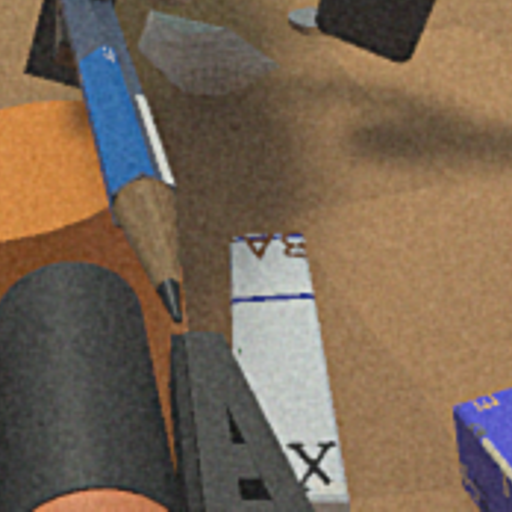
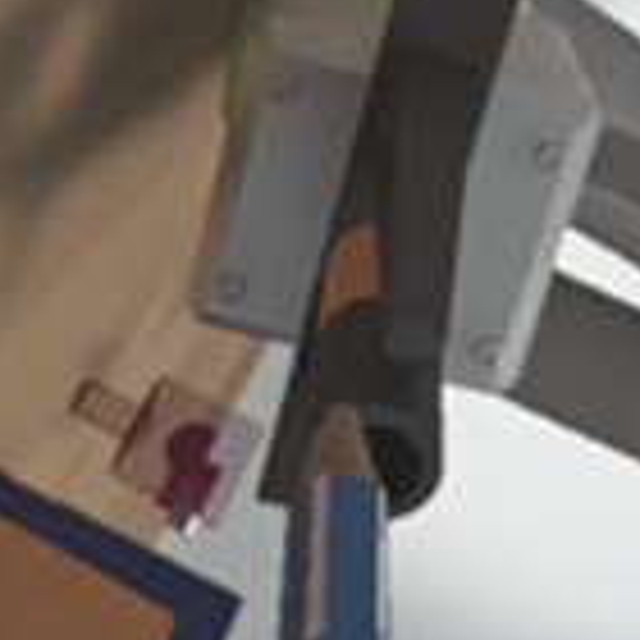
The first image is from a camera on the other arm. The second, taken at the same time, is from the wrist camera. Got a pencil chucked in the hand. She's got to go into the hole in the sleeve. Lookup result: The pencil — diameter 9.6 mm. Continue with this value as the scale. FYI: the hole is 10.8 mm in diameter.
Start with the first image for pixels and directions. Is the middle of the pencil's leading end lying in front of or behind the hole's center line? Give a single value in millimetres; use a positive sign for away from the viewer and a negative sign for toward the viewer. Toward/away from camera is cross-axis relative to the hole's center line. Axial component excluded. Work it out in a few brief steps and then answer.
The first image: leading end at [177, 321], hole at [67, 326]
The second image: leading end at [341, 387], hole at [373, 465]
Let g be the gap along the axis, d the offset away from the first image's camera, and s the offset to the right in the first image
s ≈ 11.7 mm
In the first image it looks -1.0 mm out along the axis: 0.7 g - 0.71 d + 0.05 s = -1.0
In the second image it looks -3.6 mm across the axis (right is positive): -0.93 d + 0.37 s = -3.6
Solving: g = 6.4 mm, d = 8.5 mm
Answer: +8.5

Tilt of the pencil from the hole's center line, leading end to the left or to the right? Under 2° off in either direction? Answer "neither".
right

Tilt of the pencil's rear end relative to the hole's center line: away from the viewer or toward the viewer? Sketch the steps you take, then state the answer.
Leading end at [177, 321]
50 mm back along its center line: [102, 62]
If it were straight, that would be at [118, 76]
The difference has a component of 16.7 px toward the viewer
At about 5.46 px/mm, that's 16.7 / 5.46 = 3.1 mm
Its rear end leans asin(3.1 / 50) = 4° that way, so its leading end points away from the viewer
Answer: toward
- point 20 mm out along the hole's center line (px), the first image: [54, 194]
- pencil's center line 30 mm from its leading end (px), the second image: [335, 614]
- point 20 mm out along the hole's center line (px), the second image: [365, 593]
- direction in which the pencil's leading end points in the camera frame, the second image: [0.02, -0.47, 0.88]
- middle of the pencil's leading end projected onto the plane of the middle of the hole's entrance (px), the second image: [345, 353]
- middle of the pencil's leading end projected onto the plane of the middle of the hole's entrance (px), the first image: [189, 369]
